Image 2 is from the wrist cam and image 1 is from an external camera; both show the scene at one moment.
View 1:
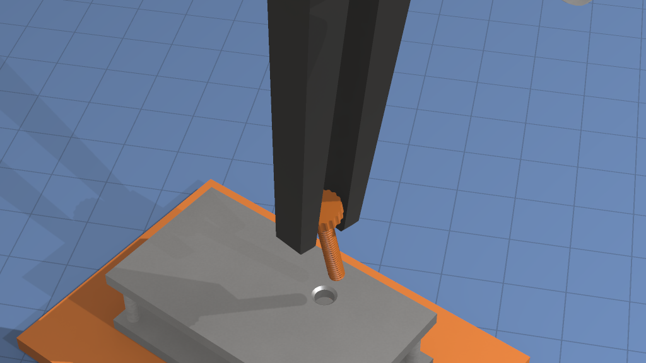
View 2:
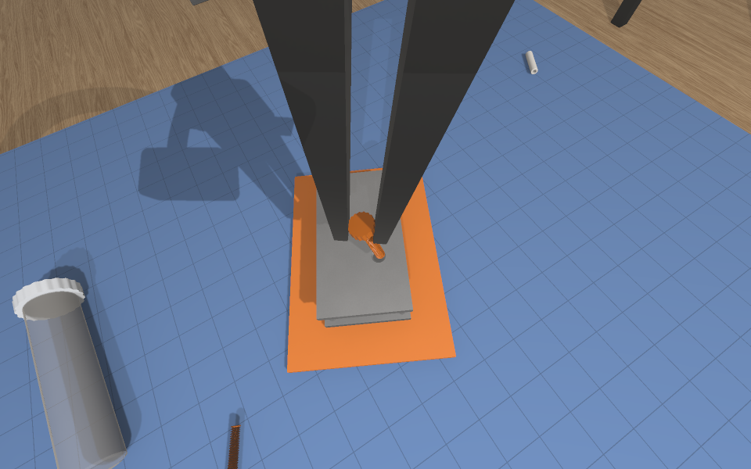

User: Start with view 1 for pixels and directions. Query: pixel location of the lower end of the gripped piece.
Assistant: (336, 274)

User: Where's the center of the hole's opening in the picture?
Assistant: (324, 295)

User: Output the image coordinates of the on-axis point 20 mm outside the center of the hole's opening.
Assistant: (324, 257)

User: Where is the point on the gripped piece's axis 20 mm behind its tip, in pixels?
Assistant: (328, 242)

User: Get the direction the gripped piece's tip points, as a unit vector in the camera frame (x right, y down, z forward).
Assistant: [0.14, 0.61, 0.78]

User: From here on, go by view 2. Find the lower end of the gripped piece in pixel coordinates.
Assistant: (380, 254)

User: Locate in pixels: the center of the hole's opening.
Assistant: (378, 255)

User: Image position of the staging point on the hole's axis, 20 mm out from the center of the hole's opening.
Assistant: (377, 243)

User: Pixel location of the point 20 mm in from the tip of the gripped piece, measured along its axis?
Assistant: (371, 241)

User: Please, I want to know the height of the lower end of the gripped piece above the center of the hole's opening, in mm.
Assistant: 13.0 mm

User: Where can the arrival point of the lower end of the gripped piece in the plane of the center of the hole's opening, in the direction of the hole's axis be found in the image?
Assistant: (381, 262)

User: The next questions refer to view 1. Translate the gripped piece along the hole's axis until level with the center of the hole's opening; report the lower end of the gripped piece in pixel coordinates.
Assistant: (336, 299)

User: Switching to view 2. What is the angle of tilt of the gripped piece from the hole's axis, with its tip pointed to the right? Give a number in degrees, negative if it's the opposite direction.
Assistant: 12

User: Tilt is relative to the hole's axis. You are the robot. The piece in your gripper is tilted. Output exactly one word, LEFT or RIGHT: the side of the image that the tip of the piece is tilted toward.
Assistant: RIGHT

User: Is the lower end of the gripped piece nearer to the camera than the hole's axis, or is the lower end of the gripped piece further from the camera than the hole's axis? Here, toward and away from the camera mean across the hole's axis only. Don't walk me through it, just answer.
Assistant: Nearer

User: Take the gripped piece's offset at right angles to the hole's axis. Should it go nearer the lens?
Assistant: No

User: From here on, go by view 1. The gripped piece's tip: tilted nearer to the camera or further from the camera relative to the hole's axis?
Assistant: Further

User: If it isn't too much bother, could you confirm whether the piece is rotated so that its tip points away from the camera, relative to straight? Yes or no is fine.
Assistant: Yes

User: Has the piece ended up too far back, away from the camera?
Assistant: No

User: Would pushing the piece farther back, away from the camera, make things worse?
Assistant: No
